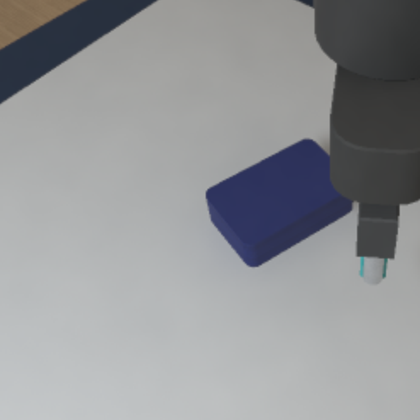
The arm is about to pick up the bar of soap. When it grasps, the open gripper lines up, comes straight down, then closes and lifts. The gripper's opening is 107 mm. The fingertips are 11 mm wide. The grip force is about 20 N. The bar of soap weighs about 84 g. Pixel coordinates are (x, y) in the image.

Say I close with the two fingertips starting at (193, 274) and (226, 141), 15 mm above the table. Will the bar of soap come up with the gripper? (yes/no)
no
